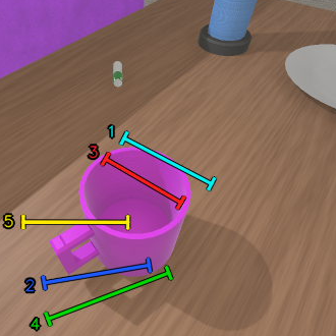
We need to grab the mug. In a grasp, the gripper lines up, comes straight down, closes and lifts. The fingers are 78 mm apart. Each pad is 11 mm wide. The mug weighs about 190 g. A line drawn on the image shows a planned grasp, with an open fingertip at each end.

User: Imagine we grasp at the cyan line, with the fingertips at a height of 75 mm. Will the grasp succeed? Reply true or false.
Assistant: false
